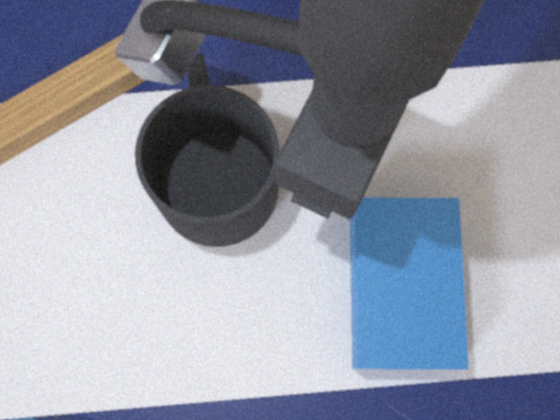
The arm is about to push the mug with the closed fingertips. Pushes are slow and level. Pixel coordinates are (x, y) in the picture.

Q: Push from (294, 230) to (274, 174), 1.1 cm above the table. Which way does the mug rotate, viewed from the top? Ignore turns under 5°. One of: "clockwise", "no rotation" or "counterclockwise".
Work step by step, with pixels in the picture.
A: In the picture, it goes mostly up.
The center of mass is at (212, 166). Projected to the push's height, it's at (215, 175).
The push's line passes right of the center of mass.
Pushing up, right of the center of mass, turns it counterclockwise.
Answer: counterclockwise
